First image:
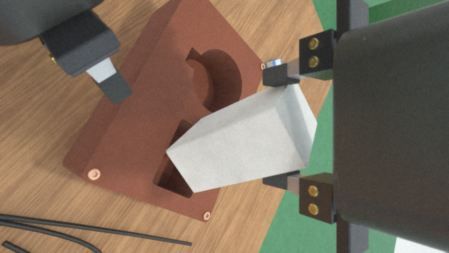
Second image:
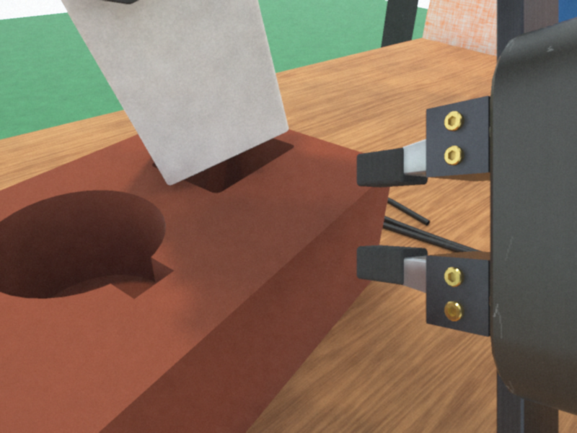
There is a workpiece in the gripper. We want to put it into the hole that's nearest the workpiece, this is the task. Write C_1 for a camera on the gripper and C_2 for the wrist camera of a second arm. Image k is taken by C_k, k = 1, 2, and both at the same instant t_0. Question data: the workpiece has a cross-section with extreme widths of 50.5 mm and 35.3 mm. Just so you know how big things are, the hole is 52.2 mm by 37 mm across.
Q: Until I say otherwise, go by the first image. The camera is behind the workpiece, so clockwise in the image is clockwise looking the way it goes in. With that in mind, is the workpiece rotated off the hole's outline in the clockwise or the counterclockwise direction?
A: It's rotated off in the clockwise direction.
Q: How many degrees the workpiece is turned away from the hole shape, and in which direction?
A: 31° clockwise
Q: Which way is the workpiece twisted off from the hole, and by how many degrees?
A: Clockwise, 31°
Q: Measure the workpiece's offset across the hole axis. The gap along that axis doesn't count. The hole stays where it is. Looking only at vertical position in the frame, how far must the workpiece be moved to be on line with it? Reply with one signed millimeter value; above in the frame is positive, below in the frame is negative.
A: -6.5 mm
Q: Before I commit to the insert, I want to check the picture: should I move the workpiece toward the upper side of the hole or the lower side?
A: Move it toward the lower side in the picture.
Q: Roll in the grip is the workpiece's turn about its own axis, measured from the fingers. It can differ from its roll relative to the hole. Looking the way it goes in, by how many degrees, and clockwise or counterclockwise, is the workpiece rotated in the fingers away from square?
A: It's rotated 29° counterclockwise away from square.
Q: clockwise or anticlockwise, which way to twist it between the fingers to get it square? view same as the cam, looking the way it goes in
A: clockwise
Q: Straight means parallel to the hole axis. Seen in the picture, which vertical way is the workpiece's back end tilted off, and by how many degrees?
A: Up, 20°
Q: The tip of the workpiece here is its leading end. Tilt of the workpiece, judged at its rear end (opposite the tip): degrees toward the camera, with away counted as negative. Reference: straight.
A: -7°
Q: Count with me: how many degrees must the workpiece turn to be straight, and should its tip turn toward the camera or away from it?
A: 7 degrees, away from the camera.
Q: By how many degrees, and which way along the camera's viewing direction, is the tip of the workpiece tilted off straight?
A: 7° toward the camera
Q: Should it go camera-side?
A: Yes.
